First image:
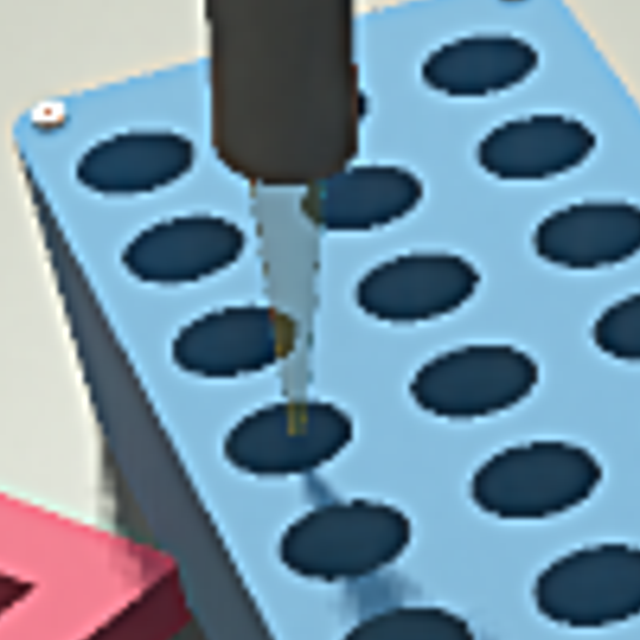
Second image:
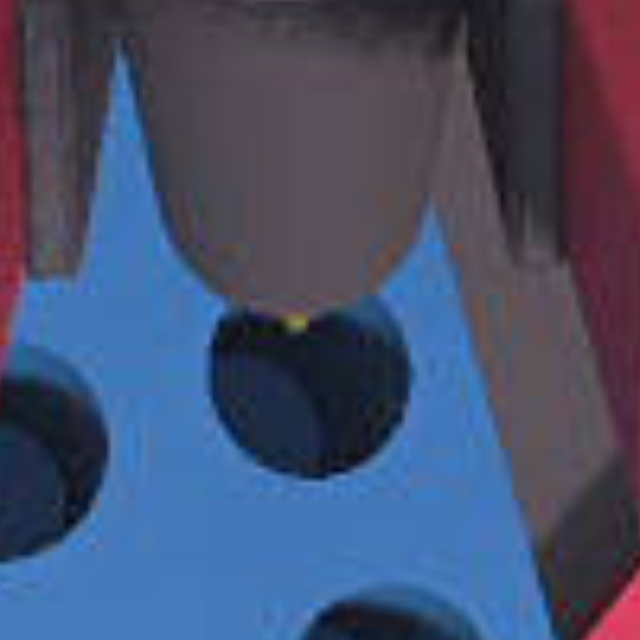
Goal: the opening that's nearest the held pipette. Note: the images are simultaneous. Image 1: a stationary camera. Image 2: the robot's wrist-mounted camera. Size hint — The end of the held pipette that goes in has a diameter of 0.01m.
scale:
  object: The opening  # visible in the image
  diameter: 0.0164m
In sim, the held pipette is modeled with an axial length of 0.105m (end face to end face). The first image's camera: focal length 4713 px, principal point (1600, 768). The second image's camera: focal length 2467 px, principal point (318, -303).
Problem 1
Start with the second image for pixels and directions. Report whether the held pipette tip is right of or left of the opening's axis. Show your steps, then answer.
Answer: Tip at (296, 317), opening at (309, 371)
Gap along the axis ≈ 3.5 mm
Pushed straight in, it lands at (289, 325)
Its miss has a component of 21.0 px left
Scale that way ≈ 12.45 px/mm
Offset = 21.0 / 12.45 = 1.7 mm
=> Left
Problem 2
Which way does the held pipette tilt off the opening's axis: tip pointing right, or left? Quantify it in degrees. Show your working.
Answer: Tip at (296, 317)
50 mm back along its center line: (292, 148)
If it were straight, that would be at (431, 163)
The difference has a component of 137.1 px left
At about 16.39 px/mm, that's 137.1 / 16.39 = 8.4 mm
Its tail end leans asin(8.4 / 50) = 10° that way, so its tip points right
=> Right, 10°
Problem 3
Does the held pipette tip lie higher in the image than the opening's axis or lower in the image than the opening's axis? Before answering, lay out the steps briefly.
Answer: Tip at (296, 317), opening at (309, 371)
Gap along the axis ≈ 3.5 mm
Pushed straight in, it lands at (289, 325)
Its miss has a component of 45.4 px up in the image
Scale that way ≈ 12.86 px/mm
Offset = 45.4 / 12.86 = 3.5 mm
=> Higher
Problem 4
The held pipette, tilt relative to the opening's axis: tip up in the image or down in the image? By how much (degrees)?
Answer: Down, 1°
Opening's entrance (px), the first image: (288, 437)
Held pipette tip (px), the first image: (296, 429)
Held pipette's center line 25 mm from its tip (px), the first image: (290, 265)
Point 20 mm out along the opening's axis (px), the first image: (255, 309)
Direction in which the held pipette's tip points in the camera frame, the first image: [-0.14, 0.77, 0.62]
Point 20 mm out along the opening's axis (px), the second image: (356, 325)
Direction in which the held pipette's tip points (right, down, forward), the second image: [0.00, 0.43, 0.90]
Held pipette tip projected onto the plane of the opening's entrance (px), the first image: (302, 451)
